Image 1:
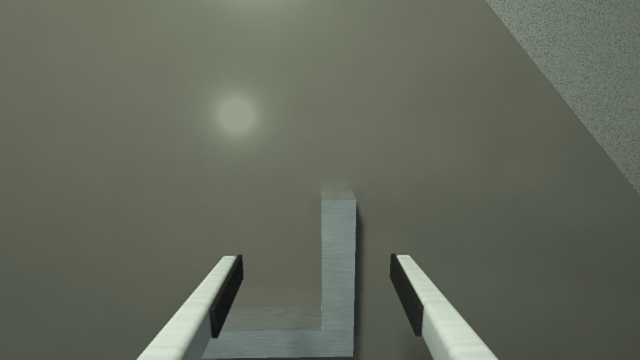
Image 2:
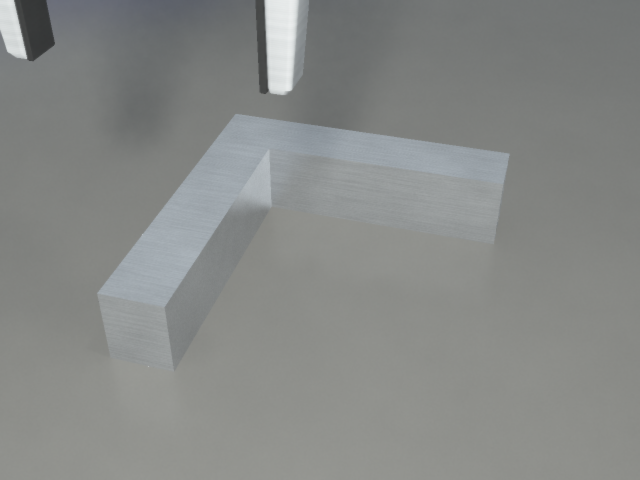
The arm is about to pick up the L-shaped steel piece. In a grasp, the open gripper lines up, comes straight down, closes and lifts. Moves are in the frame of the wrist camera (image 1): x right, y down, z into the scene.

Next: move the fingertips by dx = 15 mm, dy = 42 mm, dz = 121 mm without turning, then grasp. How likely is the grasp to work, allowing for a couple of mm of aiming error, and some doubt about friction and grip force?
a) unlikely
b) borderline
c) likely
b

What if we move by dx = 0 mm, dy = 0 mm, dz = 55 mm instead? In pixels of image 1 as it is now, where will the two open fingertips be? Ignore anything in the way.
[264, 241] and [370, 241]

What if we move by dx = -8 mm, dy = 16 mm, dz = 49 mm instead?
[250, 270] and [359, 269]
